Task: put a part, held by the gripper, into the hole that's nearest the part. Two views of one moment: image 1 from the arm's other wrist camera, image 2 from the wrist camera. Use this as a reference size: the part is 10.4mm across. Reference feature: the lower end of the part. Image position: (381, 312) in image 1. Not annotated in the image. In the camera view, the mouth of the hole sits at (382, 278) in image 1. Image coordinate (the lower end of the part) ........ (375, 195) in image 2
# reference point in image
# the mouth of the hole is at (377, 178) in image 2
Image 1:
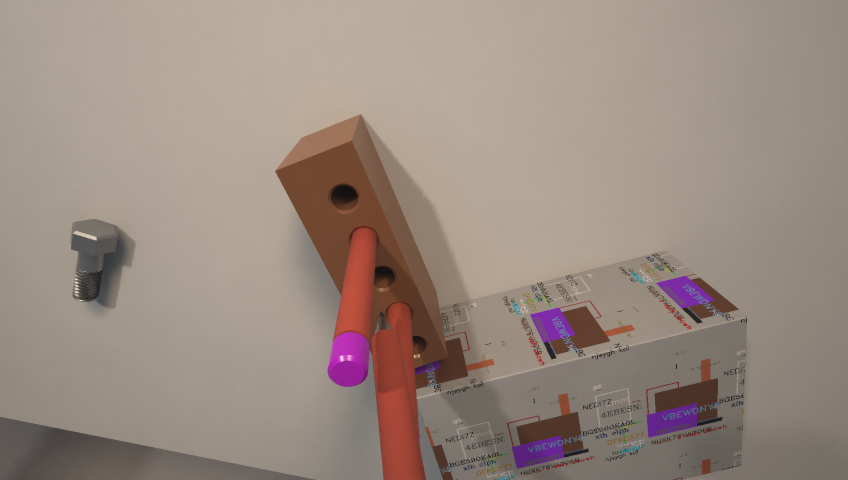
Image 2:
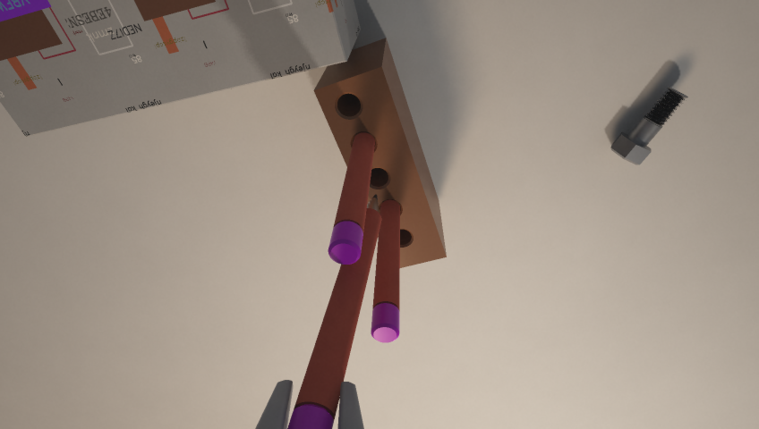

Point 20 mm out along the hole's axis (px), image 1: (381, 303)
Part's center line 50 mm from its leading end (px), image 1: (394, 402)
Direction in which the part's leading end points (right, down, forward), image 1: [-0.16, -0.40, 0.90]
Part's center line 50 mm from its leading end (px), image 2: (355, 266)
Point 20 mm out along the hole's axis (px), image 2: (375, 199)
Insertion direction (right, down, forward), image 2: [0.04, -0.55, 0.83]
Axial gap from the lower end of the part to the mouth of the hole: 22 mm
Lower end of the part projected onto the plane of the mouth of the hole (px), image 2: (378, 172)
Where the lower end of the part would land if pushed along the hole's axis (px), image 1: (382, 285)
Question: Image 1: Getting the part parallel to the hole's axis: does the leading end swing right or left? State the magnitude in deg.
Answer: Right, 5°
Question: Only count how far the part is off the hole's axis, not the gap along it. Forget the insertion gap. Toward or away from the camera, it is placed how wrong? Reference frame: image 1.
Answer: Too far away from the camera
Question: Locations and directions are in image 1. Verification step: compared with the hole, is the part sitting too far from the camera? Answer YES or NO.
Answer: YES
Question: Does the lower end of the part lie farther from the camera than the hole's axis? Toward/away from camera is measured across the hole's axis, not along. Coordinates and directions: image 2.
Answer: No
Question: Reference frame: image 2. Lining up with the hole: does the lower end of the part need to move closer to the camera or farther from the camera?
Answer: Farther
